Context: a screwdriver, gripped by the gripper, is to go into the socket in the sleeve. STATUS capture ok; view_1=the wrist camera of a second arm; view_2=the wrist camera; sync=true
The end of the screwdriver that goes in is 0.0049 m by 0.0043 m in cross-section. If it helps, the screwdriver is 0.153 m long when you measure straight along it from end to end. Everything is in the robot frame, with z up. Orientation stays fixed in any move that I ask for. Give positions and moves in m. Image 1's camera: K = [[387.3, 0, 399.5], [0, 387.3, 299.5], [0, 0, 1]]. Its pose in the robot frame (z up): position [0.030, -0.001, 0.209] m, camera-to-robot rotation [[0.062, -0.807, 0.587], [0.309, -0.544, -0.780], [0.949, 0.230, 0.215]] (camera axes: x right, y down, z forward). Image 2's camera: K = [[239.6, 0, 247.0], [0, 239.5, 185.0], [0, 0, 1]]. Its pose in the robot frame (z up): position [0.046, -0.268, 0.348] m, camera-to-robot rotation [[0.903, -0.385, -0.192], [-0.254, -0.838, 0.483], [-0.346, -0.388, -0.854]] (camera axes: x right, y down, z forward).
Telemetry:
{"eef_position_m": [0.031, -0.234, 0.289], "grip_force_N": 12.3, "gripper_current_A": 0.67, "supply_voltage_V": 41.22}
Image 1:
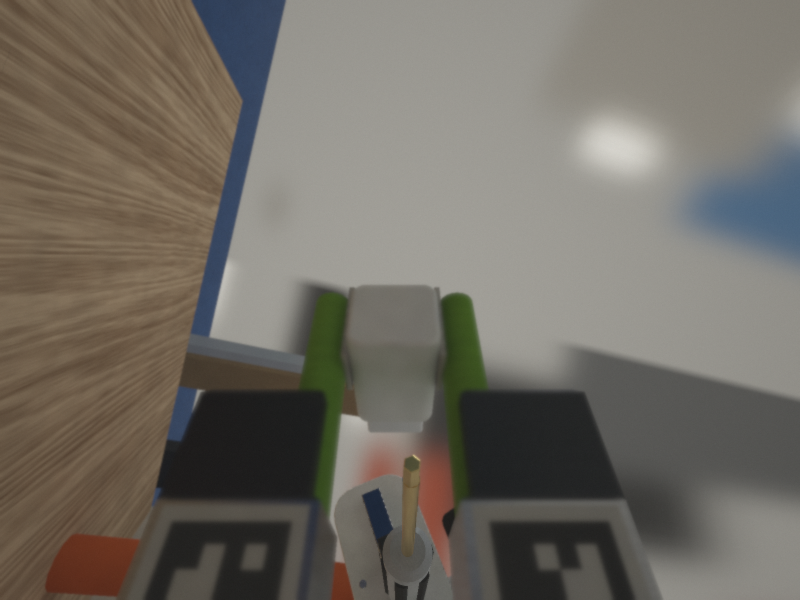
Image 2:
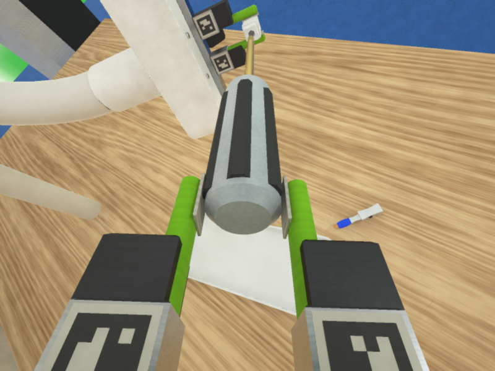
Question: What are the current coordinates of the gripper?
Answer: [0.031, -0.234, 0.289]
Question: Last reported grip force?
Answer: 12.3 N
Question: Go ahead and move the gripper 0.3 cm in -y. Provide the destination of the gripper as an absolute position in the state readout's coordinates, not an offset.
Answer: [0.031, -0.237, 0.289]
